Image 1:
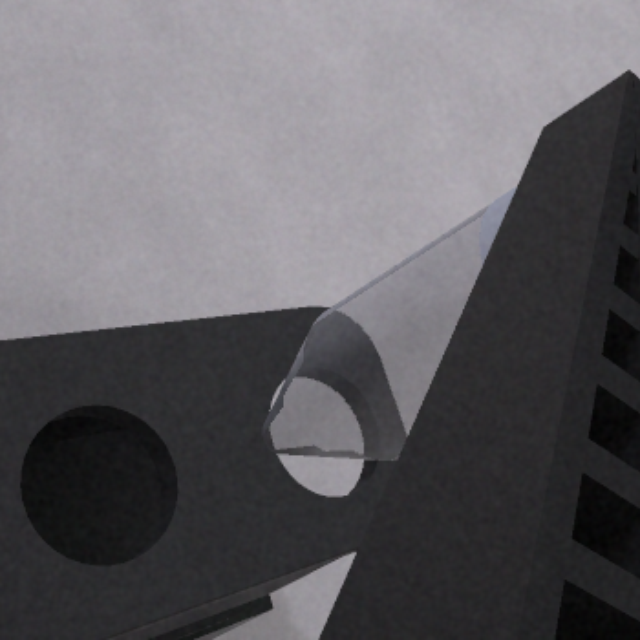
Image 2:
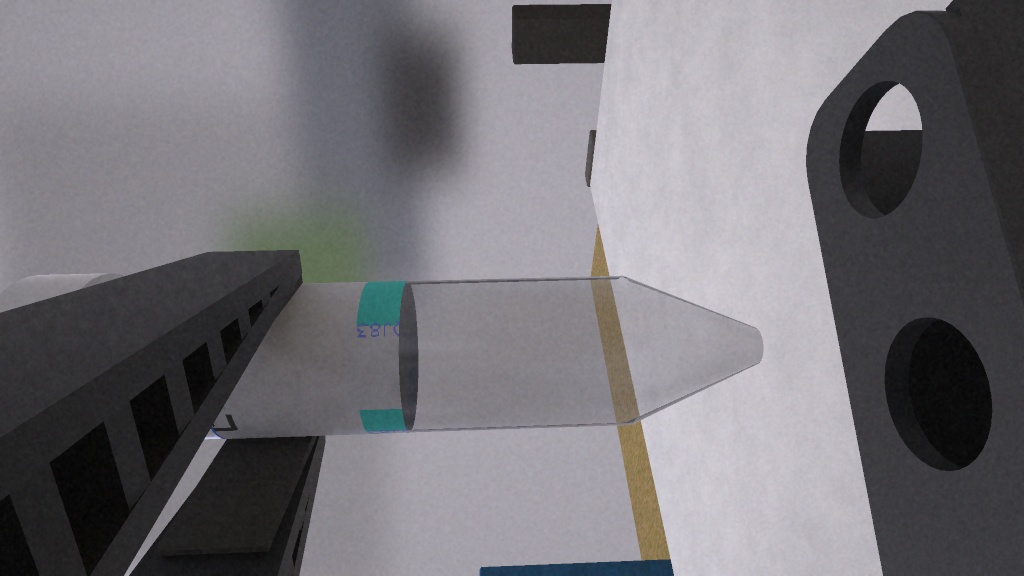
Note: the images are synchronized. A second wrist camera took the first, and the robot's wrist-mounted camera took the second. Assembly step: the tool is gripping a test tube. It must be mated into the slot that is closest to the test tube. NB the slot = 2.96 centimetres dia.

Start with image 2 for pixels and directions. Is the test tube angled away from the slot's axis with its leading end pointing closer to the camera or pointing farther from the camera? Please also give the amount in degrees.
0.0°
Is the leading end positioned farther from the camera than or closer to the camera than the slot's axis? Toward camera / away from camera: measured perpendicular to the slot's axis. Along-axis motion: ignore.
Closer
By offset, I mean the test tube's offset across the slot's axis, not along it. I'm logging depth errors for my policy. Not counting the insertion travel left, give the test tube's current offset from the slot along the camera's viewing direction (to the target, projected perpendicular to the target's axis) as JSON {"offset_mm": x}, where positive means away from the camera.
{"offset_mm": -5.4}
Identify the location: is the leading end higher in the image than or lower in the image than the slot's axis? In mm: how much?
Higher, 9.9 mm
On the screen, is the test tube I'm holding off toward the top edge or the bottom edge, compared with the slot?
top
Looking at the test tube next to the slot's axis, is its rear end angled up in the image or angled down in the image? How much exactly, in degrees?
0.0°
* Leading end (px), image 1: [279, 435]
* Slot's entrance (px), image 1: [103, 482]
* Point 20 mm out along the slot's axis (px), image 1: [167, 442]
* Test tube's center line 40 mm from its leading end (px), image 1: [435, 341]
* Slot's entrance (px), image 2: [931, 392]
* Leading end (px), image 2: [755, 345]
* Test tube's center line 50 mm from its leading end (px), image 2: [489, 353]
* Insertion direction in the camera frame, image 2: [1.00, -0.03, 0.04]
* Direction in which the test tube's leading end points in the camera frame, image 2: [1.00, -0.03, 0.04]
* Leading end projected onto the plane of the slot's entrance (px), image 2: [945, 340]
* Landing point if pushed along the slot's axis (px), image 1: [157, 507]
